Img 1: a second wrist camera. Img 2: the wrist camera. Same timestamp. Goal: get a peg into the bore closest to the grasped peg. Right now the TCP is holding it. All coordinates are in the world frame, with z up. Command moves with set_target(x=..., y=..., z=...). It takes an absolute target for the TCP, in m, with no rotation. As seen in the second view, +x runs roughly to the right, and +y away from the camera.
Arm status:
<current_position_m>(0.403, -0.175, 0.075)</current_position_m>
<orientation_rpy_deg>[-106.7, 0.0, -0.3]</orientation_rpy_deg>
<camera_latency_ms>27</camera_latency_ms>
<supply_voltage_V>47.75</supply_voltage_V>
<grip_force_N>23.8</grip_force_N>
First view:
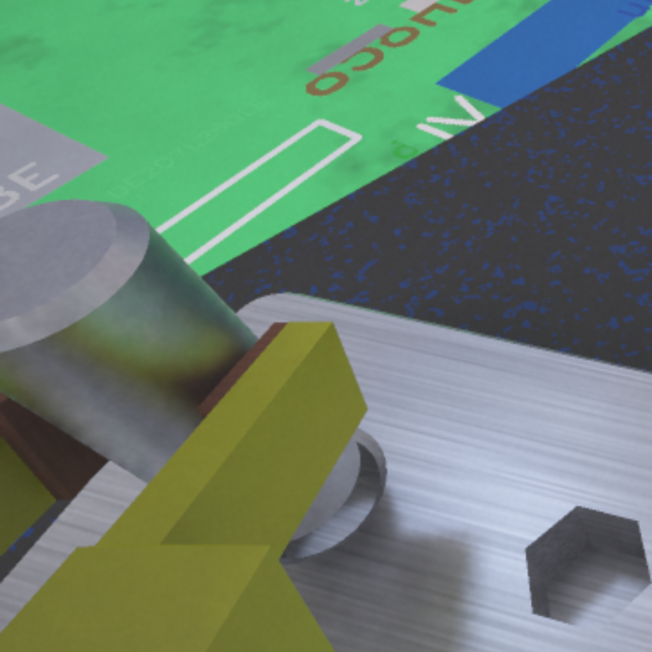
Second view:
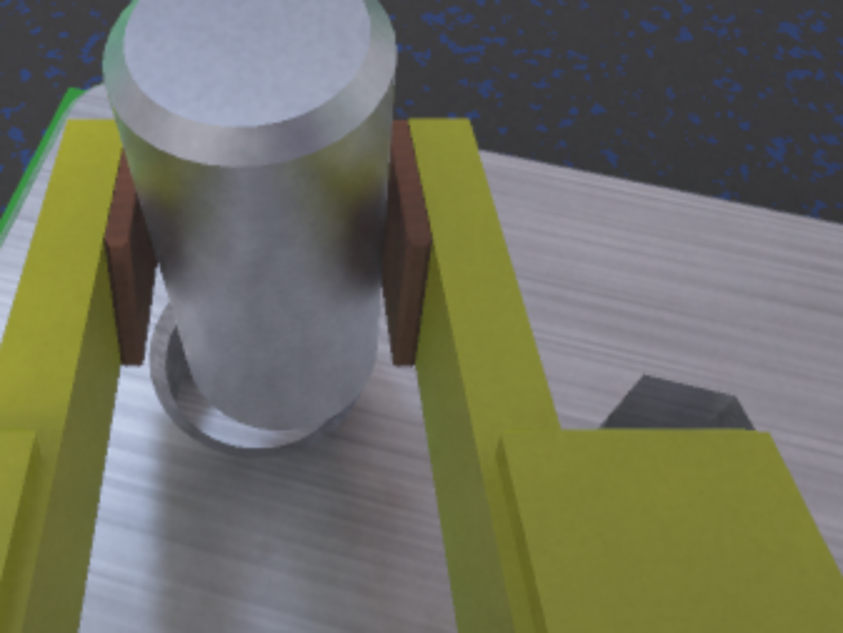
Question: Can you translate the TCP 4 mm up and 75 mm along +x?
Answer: set_target(x=0.478, y=-0.175, z=0.079)
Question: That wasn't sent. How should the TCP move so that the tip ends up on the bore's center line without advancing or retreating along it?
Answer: set_target(x=0.400, y=-0.172, z=0.075)
